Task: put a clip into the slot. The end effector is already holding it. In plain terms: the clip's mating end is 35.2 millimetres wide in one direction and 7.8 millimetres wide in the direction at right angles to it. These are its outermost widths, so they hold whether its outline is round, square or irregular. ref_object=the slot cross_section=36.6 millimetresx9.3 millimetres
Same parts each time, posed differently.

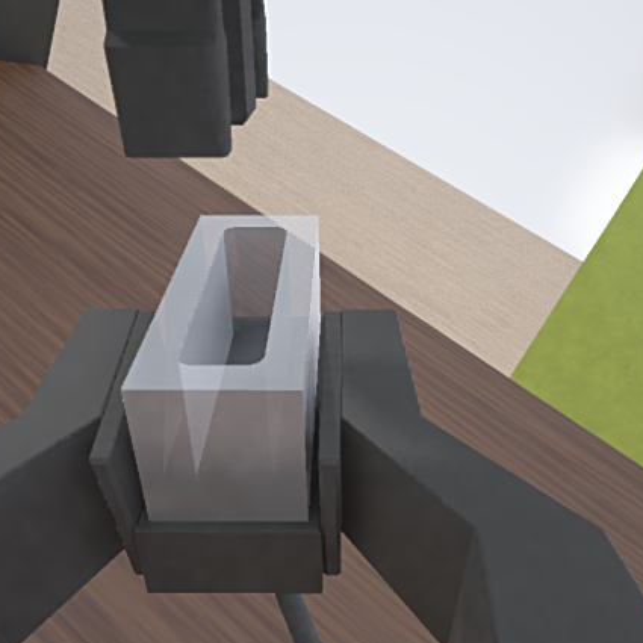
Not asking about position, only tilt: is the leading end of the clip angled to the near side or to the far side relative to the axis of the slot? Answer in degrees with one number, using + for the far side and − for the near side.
-4

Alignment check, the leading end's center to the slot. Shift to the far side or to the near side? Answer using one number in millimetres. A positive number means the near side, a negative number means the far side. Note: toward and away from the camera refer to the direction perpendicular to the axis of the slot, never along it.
-10.4

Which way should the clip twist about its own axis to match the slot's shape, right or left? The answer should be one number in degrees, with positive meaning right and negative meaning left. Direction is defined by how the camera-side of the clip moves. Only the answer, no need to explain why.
0

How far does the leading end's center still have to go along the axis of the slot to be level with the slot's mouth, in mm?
22.9 mm

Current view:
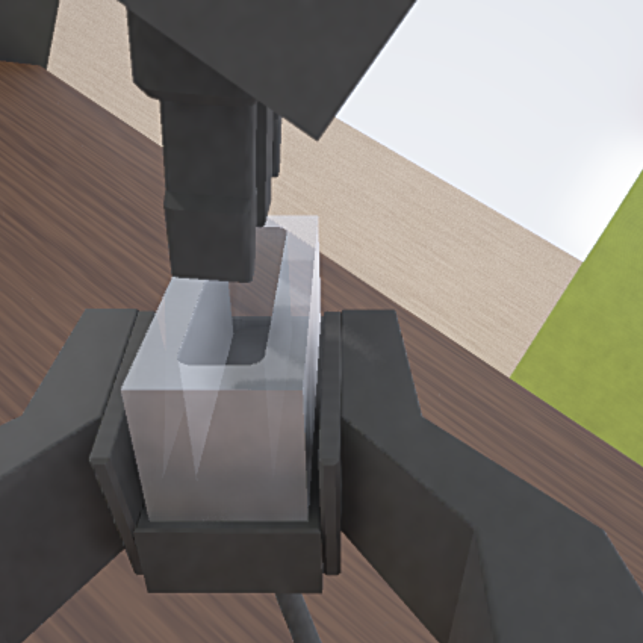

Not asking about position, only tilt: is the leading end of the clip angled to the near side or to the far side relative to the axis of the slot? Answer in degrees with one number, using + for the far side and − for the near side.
2

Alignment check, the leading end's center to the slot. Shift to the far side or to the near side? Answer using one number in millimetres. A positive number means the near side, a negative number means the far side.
-2.3

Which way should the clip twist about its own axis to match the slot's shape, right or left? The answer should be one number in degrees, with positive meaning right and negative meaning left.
1

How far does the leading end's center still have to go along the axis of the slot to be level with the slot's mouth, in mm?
10.1 mm

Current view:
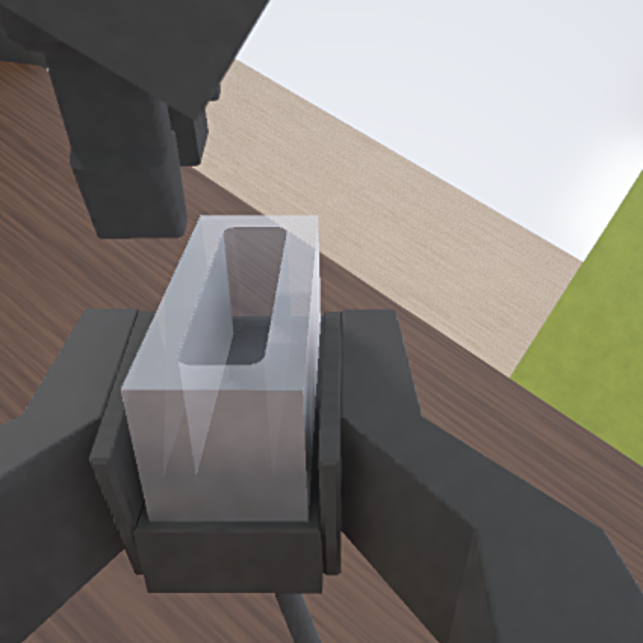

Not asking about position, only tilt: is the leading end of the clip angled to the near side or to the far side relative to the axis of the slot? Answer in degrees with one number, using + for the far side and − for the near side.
11

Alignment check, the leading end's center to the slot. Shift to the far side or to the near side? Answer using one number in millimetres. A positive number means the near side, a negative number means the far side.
-3.7

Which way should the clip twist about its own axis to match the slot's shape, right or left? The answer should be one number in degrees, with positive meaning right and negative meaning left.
-1

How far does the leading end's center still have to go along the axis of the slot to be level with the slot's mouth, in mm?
18.0 mm

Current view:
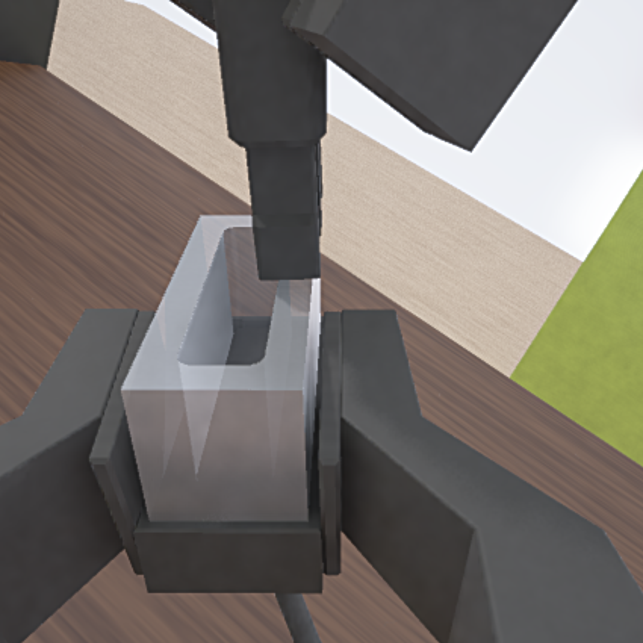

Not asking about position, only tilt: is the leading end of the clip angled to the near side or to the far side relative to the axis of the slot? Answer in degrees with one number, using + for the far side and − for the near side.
0

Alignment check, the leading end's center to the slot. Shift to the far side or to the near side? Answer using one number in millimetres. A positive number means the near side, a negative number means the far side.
15.0

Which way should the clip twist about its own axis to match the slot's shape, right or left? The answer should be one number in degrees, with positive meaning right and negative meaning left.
-1

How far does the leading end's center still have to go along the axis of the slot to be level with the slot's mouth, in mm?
0.6 mm

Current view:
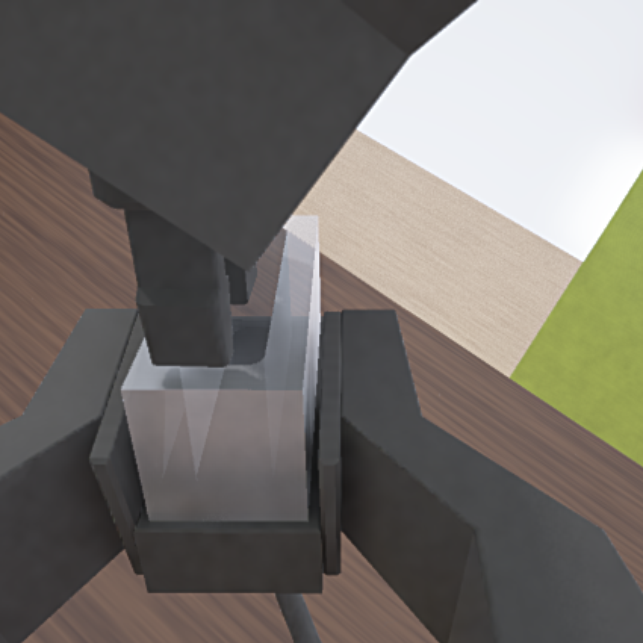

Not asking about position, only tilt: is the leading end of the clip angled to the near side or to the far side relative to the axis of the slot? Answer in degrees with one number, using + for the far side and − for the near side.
0

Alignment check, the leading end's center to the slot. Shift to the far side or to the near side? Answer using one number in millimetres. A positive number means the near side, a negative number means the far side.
-5.0

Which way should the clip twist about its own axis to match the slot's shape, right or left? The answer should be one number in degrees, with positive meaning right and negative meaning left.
2

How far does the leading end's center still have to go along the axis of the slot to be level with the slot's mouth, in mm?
1.8 mm

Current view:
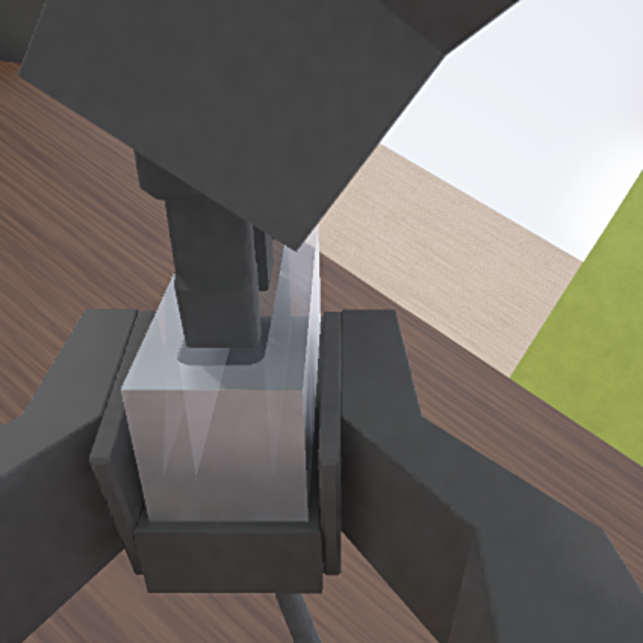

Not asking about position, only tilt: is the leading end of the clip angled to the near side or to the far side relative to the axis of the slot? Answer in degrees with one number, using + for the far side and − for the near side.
0

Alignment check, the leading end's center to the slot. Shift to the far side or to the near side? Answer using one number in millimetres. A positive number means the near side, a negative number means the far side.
0.0

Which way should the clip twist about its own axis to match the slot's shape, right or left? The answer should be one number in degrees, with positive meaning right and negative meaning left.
0

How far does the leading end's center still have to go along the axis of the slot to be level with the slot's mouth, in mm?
0.6 mm

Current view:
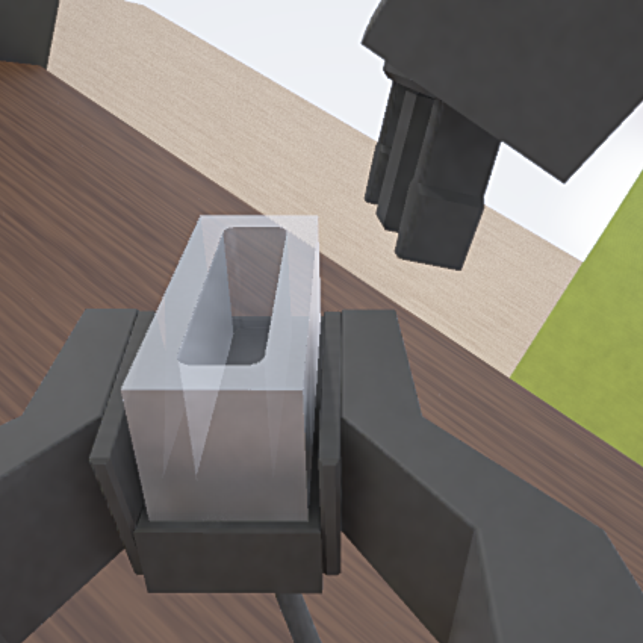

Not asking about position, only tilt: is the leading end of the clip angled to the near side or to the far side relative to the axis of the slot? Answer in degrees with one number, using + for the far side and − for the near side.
-9

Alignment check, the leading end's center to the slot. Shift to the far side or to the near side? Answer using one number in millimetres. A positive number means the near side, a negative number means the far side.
9.2

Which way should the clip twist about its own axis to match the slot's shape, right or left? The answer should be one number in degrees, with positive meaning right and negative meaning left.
-5

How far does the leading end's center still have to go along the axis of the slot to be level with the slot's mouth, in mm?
3.2 mm

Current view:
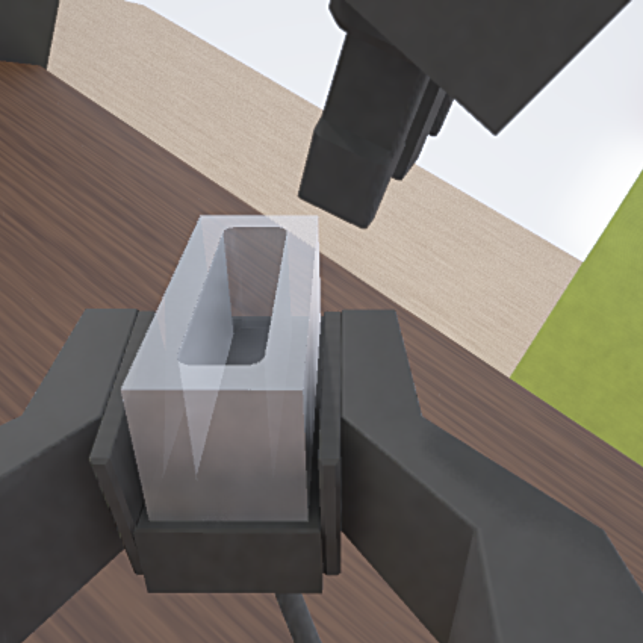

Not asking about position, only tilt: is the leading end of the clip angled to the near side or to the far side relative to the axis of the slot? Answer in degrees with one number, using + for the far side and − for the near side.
11

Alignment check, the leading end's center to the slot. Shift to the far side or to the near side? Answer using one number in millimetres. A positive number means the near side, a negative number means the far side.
1.5

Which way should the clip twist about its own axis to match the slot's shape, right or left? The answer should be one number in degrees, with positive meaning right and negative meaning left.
19

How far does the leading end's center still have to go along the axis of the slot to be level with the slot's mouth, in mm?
15.1 mm
